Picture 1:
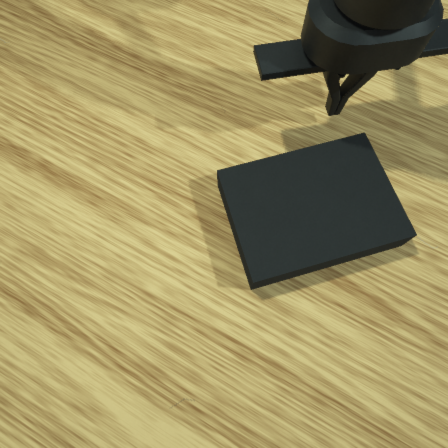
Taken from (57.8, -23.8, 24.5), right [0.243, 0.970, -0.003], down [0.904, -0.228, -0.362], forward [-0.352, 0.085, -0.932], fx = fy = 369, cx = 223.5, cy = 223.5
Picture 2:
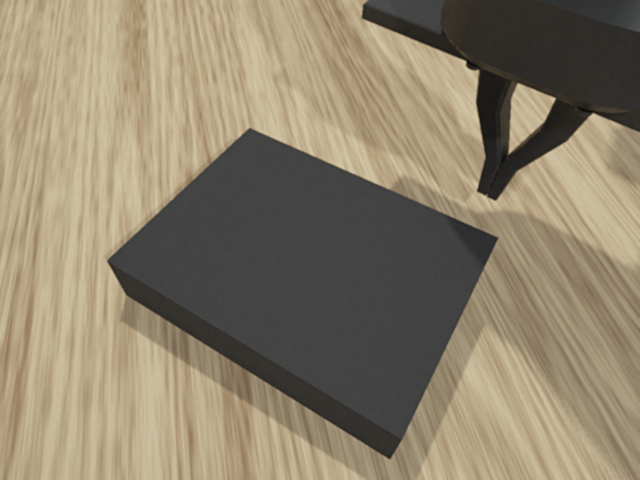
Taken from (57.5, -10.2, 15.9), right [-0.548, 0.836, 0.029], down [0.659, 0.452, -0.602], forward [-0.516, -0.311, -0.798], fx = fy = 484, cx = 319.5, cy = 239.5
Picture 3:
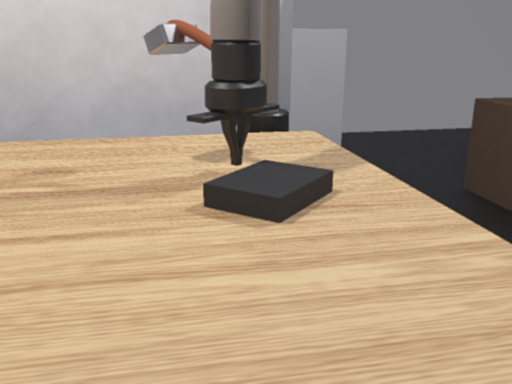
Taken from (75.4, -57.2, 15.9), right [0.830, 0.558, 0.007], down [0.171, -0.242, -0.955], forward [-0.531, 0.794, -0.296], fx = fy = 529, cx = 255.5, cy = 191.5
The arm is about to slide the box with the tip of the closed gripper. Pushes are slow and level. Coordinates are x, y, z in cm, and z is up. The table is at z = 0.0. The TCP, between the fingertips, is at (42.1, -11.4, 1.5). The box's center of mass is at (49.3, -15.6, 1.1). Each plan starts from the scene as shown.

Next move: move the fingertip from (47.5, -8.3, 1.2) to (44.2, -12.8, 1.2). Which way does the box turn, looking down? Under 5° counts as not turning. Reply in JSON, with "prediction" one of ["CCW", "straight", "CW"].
{"prediction": "CCW"}

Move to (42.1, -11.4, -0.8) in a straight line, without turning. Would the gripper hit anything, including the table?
Yes.

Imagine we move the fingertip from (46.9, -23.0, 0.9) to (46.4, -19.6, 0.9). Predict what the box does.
It slides, and turns clockwise by about 10° (seen from above).
